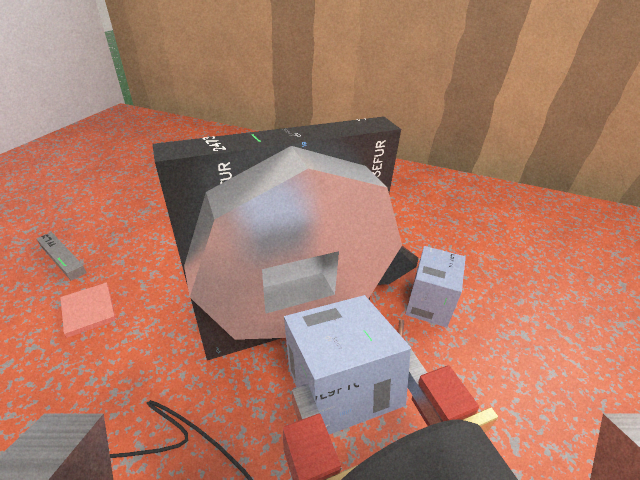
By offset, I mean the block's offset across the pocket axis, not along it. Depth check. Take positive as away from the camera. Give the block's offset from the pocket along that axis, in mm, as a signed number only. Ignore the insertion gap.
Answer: -1.8
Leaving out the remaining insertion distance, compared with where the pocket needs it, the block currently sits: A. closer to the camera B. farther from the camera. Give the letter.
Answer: A
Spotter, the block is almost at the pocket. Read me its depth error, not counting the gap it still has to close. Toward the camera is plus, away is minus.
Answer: +1.8 mm
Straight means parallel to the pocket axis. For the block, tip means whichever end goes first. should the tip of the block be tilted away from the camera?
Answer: no
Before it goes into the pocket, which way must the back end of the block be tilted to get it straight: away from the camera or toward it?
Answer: The back end must be tilted 14° away from the camera.
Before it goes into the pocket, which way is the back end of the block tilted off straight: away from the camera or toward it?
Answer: The back end is tilted 14° toward the camera.
